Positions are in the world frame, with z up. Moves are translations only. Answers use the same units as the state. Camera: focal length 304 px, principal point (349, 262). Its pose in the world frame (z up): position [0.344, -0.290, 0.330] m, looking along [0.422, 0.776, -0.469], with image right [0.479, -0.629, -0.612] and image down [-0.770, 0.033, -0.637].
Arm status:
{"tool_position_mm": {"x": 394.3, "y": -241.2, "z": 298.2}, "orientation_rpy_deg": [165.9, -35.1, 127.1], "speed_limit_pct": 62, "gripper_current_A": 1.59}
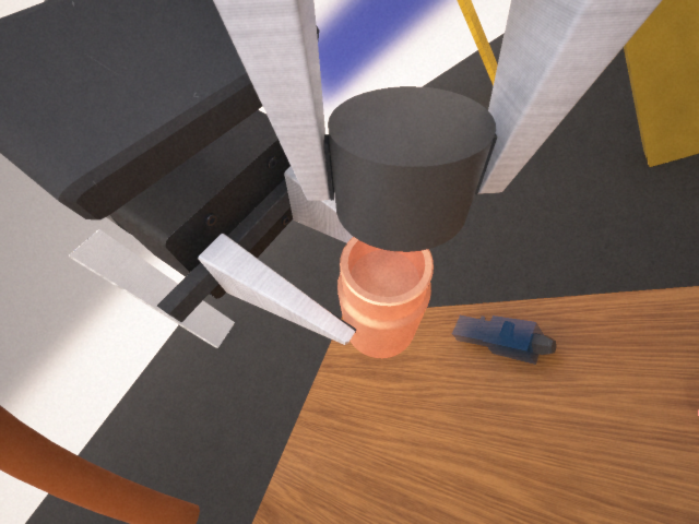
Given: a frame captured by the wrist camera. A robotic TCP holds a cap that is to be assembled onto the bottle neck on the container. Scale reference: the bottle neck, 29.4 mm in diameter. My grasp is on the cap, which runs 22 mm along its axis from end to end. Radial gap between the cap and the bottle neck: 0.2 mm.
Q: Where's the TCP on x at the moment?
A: 394.3
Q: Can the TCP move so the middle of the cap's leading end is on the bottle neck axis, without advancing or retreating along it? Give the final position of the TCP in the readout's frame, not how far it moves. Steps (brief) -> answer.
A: Now at {"x": 394.3, "y": -241.2, "z": 298.2}
Move by {"x": -4.9, "y": 0.3, "z": 0.2}
x: 394.3 - 4.9 = 389.4
y: -241.2 + 0.3 = -240.9
z: 298.2 + 0.2 = 298.4
=> {"x": 389.4, "y": -240.9, "z": 298.4}
